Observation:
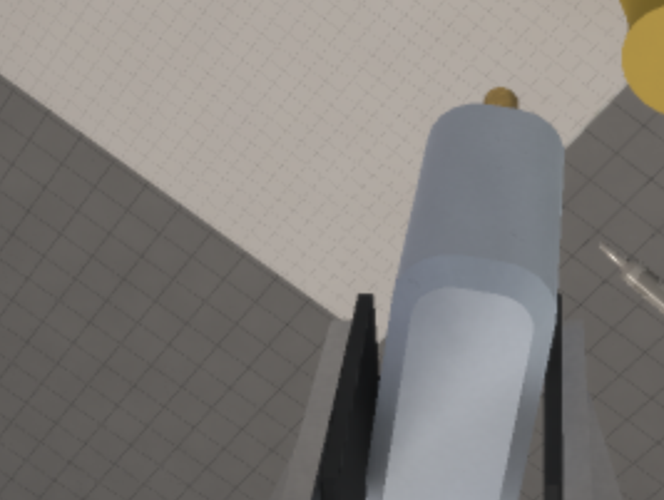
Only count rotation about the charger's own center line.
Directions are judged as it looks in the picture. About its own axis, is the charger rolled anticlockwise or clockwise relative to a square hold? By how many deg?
10° clockwise
